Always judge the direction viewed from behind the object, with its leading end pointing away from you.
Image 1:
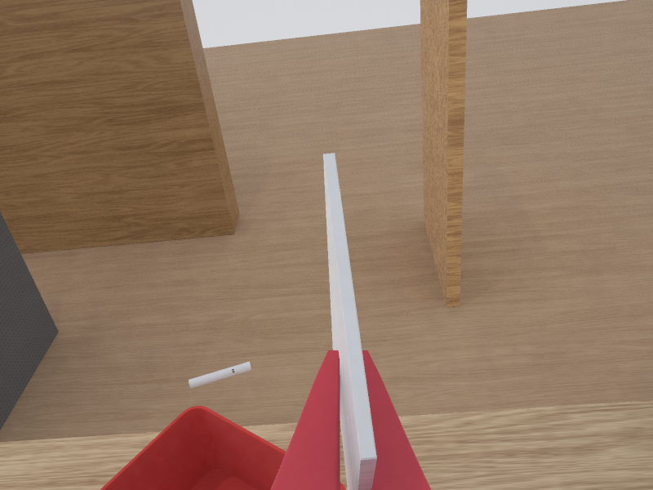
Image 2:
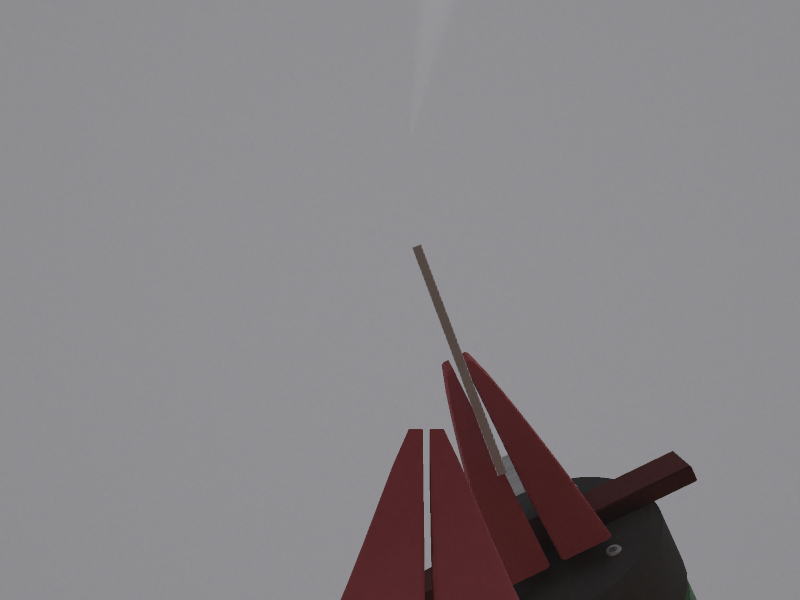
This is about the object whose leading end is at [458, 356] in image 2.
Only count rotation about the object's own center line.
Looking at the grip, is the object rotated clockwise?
No
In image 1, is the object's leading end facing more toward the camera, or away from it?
Away
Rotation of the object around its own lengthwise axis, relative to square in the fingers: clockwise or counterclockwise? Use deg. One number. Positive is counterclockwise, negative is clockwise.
6
